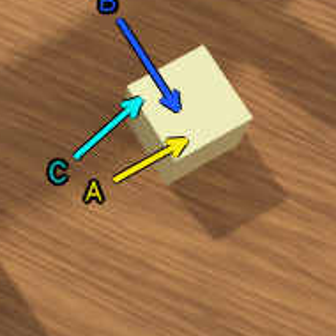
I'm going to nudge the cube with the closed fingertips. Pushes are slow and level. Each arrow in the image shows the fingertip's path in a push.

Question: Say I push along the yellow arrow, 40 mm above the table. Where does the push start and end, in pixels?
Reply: From (115, 179) to (184, 141)

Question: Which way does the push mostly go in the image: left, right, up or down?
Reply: right

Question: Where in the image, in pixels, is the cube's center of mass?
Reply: (184, 116)

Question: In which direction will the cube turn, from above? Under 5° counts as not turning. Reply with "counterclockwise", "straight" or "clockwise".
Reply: counterclockwise
